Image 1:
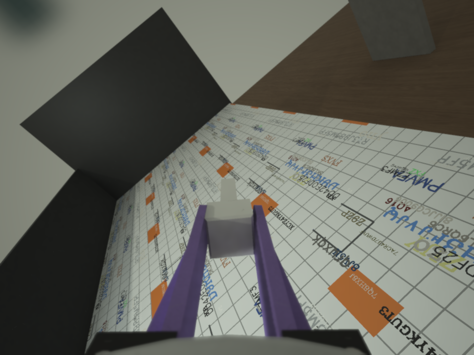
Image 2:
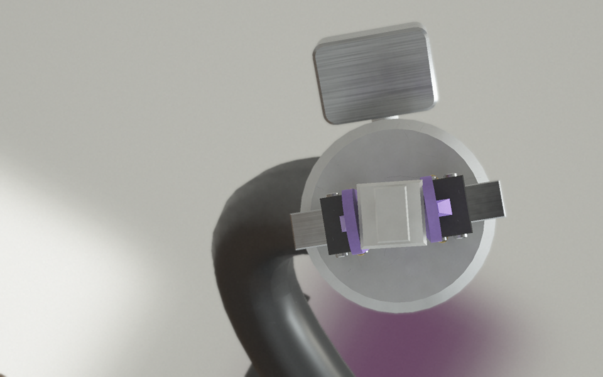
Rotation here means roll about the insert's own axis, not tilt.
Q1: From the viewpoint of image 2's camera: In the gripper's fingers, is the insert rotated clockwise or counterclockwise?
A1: clockwise

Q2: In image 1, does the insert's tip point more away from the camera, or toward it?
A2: away

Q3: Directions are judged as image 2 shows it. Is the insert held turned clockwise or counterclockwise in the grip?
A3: clockwise

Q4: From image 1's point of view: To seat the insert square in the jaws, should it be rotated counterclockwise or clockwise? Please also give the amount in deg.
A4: 5 degrees clockwise

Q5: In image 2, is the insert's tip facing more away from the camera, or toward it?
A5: toward

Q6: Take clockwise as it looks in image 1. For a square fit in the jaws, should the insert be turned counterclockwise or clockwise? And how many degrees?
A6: 5 degrees clockwise
